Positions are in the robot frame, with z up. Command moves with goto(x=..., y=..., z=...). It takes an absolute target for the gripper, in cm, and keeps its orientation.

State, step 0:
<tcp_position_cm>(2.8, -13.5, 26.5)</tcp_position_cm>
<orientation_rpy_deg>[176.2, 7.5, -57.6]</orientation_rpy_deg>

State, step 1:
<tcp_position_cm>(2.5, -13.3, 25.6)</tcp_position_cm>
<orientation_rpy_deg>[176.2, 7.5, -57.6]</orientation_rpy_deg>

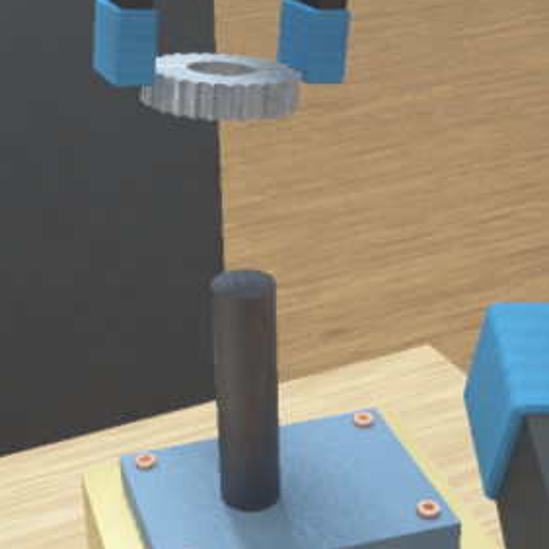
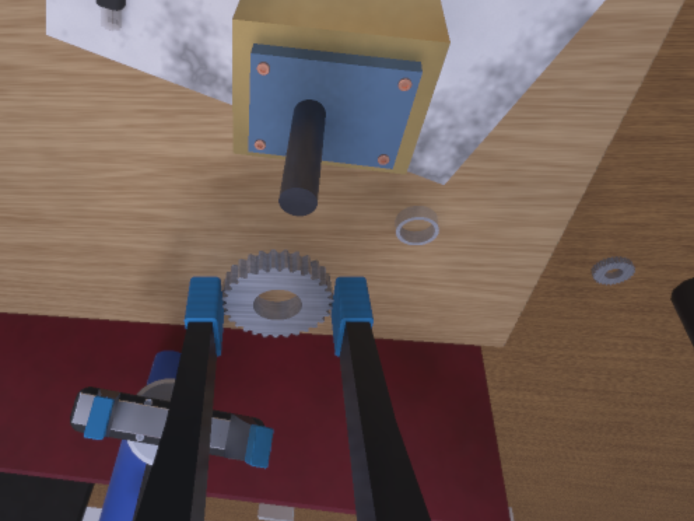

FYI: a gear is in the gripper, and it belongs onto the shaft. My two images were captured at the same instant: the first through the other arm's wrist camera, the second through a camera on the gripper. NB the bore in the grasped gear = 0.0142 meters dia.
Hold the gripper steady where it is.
goto(x=2.5, y=-13.3, z=25.6)
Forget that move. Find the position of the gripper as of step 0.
(2.8, -13.5, 26.5)
